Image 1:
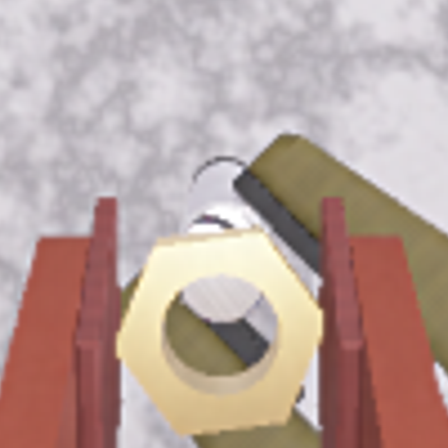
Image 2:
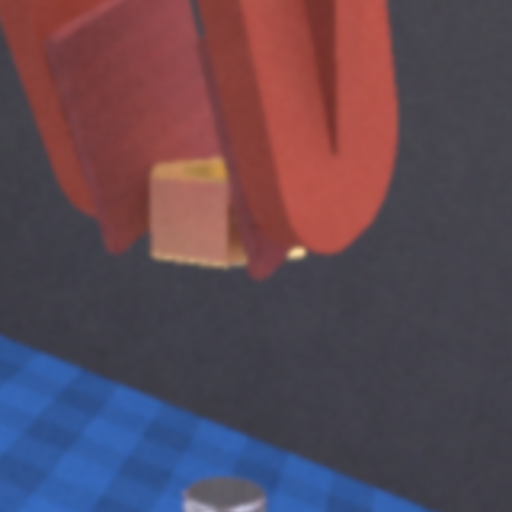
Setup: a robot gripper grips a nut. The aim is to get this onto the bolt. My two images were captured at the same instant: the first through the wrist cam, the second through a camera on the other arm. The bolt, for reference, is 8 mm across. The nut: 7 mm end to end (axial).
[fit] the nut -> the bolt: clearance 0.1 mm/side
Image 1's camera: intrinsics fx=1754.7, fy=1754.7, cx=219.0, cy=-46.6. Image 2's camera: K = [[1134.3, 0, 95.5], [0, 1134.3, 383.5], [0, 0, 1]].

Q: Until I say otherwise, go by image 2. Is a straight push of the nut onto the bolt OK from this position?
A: Yes. It's lined up and straight, so push it straight on.
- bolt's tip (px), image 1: (221,278)
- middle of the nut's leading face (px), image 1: (220,319)
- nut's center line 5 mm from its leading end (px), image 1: (220,330)
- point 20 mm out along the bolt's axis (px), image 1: (220,312)
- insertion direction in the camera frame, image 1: [0.01, 0.06, 1.00]
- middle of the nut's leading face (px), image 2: (226,247)
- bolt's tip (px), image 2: (224,492)
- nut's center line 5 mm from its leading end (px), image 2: (227,191)
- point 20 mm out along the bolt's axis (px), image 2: (226,286)
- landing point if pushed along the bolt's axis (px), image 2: (224,492)
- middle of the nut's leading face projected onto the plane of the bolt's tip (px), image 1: (221,278)
